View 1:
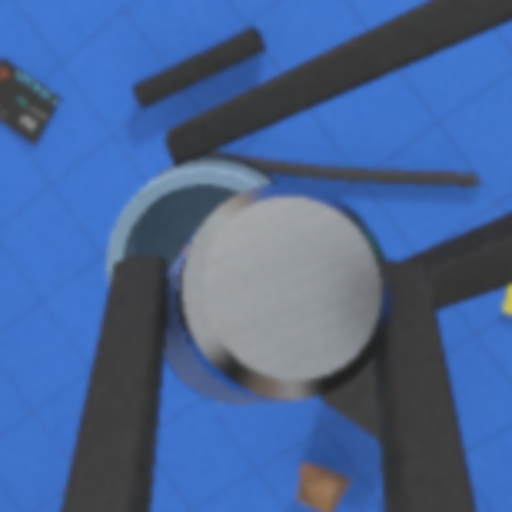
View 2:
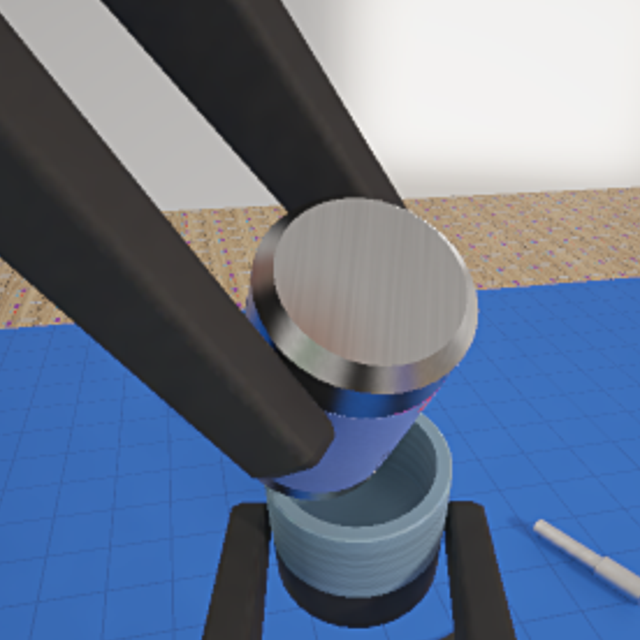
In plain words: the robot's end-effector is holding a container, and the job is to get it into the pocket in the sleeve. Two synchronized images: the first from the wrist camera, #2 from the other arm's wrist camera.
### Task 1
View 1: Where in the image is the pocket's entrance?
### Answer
[204, 267]

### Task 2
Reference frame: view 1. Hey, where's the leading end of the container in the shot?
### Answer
[234, 320]

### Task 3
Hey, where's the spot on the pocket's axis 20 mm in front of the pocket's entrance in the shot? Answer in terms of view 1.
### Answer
[195, 295]

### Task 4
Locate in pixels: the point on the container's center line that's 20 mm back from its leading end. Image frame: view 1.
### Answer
[259, 305]

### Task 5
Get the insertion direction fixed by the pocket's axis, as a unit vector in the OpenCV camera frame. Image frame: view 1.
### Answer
[0.04, -0.07, 1.00]

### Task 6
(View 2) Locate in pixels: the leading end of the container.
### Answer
[308, 427]

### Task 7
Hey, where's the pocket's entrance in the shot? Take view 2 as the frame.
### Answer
[357, 459]

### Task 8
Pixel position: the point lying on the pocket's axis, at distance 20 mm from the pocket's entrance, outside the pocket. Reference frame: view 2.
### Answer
[357, 371]

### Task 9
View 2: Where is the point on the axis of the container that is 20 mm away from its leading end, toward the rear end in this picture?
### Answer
[334, 367]

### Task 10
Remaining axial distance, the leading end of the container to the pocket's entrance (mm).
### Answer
10.4 mm

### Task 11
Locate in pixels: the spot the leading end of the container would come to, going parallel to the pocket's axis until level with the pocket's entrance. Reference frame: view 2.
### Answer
[312, 470]

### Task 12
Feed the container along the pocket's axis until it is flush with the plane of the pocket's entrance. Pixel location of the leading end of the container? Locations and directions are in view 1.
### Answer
[236, 304]

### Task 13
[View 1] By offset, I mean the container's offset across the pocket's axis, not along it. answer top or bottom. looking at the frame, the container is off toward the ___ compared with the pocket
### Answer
bottom

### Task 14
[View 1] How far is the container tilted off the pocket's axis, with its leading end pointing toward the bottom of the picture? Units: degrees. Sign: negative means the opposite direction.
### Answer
19

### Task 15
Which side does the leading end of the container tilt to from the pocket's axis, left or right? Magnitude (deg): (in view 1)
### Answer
11° left

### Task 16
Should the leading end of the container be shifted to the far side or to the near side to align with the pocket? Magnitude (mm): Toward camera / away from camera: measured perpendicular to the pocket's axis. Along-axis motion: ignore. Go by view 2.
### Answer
1.9 mm to the far side

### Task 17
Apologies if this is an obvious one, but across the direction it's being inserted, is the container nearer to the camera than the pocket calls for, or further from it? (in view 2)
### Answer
nearer

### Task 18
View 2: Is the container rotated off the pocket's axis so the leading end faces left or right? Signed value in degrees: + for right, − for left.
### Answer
-12
